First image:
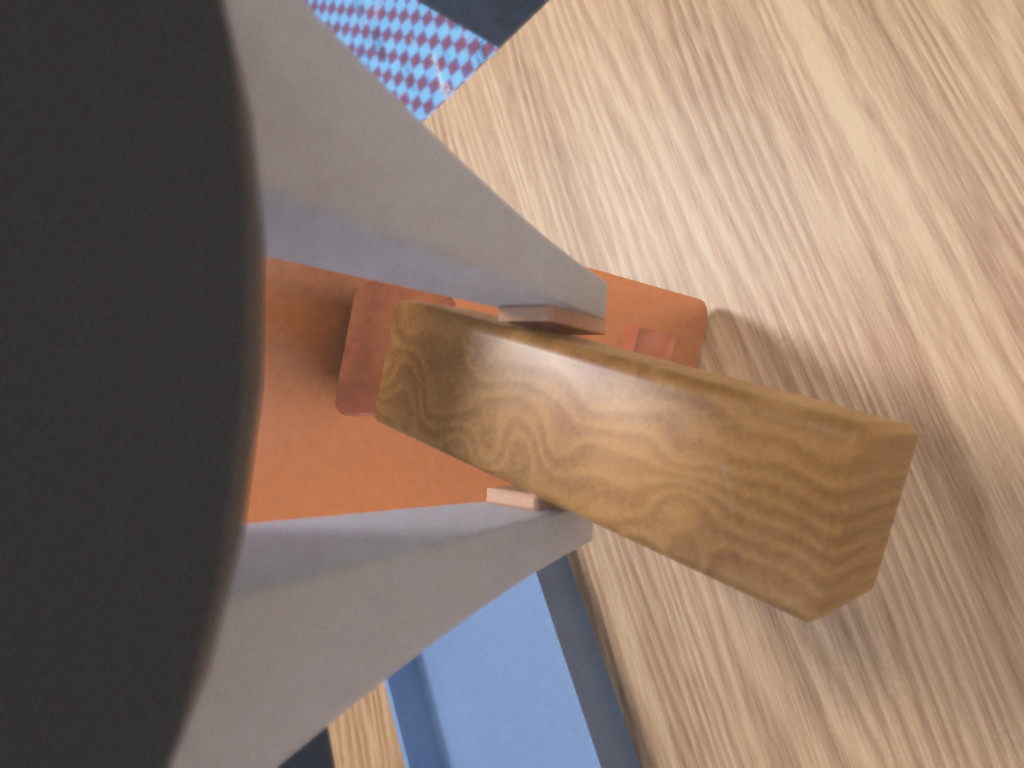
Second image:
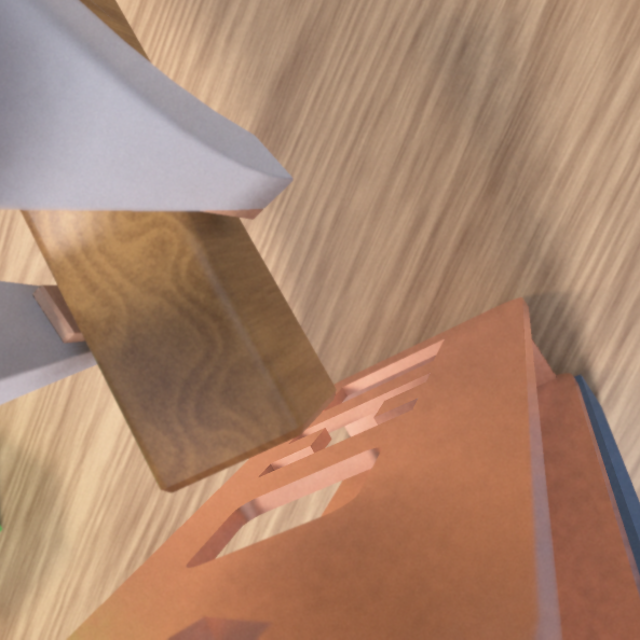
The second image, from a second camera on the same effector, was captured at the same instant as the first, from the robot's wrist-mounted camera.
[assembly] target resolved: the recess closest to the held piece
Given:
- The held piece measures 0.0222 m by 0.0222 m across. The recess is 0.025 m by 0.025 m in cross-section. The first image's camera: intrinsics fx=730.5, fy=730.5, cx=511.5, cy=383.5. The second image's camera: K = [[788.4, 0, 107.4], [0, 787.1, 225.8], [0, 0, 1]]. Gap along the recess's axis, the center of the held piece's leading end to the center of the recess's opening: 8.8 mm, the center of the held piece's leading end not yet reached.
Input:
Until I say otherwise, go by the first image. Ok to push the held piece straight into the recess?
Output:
Yes. It's lined up and straight, so slide it straight in.
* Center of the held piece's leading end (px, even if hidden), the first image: (429, 364)
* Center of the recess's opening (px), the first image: (399, 353)
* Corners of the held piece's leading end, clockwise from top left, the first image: (397, 302), (479, 316), (457, 417), (374, 416)
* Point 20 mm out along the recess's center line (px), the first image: (470, 378)
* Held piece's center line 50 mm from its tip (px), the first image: (662, 446)
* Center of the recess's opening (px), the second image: (287, 504)
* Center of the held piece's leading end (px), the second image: (255, 444)
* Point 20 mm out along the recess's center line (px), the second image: (214, 370)
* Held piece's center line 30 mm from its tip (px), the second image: (152, 252)
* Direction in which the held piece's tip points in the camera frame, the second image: [0.46, 0.87, -0.21]
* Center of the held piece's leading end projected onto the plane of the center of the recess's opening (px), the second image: (287, 504)
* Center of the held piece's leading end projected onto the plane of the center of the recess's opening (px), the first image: (400, 353)
